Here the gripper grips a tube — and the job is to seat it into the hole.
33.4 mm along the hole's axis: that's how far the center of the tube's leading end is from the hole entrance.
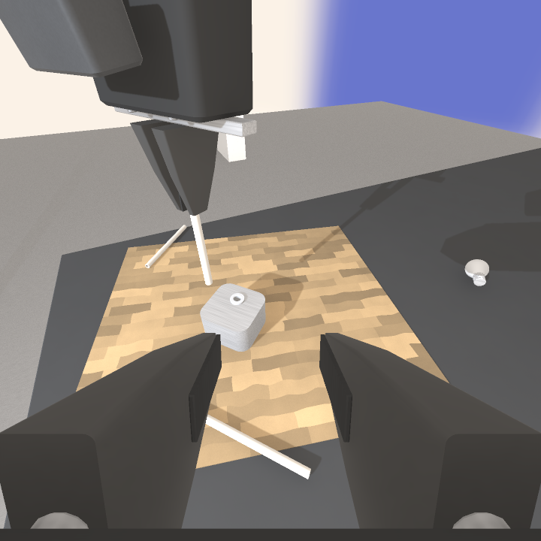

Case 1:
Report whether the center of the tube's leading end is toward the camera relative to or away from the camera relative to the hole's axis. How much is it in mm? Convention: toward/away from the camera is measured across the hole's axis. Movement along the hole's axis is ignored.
Toward, 6.9 mm

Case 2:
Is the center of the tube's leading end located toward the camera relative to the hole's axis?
Yes

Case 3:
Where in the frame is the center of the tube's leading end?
[209, 282]

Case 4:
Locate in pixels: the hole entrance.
[237, 298]

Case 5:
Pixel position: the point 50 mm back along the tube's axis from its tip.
[199, 235]

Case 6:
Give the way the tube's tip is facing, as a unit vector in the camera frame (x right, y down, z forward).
[0.00, 0.75, 0.66]

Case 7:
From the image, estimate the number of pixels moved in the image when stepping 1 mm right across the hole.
1.0

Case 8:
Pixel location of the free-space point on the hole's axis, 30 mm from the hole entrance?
[234, 276]

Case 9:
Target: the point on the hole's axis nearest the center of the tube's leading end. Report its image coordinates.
[234, 273]

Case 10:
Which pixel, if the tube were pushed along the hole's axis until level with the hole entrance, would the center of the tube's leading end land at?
[214, 307]

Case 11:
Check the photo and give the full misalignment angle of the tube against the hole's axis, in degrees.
0°
